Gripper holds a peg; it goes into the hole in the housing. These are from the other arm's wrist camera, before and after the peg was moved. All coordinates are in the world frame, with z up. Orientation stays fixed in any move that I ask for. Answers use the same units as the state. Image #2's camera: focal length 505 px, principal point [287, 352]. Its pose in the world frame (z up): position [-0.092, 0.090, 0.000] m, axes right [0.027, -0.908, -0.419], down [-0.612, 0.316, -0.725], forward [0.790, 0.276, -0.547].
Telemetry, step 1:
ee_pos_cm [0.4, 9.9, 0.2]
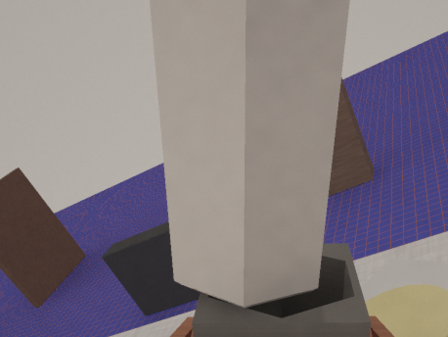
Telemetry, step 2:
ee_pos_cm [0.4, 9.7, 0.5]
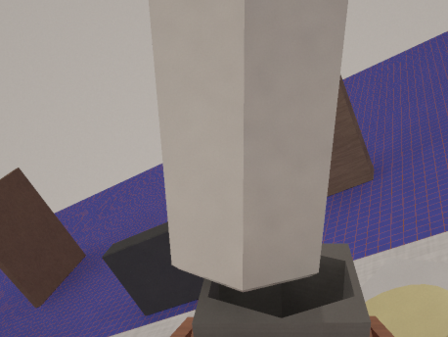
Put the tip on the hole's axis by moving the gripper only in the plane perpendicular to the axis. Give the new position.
[0.3, 9.1, 0.2]

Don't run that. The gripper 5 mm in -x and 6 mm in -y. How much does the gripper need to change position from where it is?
[-0.5, -0.6, 0.0]
